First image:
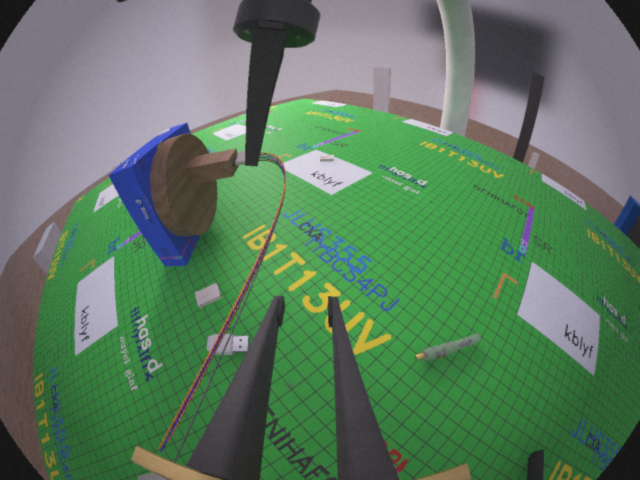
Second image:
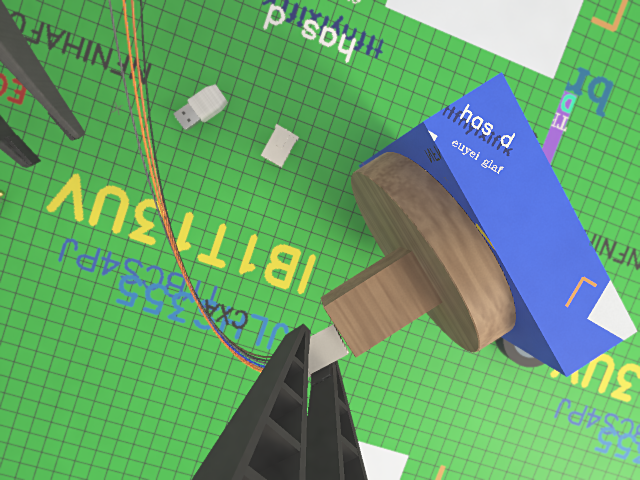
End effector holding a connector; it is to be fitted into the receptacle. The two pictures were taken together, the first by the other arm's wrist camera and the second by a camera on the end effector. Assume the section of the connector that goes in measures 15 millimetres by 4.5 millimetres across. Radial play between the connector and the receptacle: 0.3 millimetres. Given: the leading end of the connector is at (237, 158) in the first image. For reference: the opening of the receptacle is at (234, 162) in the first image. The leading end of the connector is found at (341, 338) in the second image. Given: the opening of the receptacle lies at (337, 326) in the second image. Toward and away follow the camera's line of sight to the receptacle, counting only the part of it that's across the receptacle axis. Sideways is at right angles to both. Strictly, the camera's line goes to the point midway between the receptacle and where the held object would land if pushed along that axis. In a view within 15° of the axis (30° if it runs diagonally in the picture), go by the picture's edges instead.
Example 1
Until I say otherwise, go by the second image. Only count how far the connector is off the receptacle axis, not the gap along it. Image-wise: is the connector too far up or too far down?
Too far down
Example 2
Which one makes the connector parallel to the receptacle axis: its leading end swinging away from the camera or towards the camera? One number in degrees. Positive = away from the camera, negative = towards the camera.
+1.5
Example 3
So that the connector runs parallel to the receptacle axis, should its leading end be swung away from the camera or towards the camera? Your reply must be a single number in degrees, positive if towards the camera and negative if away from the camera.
-1.5
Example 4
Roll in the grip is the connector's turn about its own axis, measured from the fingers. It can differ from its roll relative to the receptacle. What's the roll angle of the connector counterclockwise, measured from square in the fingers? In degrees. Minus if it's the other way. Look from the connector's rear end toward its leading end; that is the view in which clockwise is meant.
+31.2
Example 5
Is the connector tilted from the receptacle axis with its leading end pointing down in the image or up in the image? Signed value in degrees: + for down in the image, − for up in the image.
+4.4
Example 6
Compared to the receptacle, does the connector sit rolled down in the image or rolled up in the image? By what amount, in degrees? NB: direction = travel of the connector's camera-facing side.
19.5° up
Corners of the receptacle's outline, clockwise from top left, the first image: (236, 156), (237, 160), (233, 168), (231, 163)
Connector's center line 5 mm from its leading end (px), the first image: (242, 158)
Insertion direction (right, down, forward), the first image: [-1.00, 0.08, 0.01]
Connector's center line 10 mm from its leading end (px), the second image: (322, 348)
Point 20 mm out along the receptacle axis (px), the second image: (301, 349)
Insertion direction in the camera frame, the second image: [0.85, -0.53, 0.02]
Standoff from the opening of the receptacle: 1.2 mm
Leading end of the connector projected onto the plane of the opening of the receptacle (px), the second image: (343, 337)
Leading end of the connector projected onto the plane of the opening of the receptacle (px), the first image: (236, 158)
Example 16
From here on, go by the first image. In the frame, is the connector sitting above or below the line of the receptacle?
Above
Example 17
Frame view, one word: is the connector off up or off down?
up
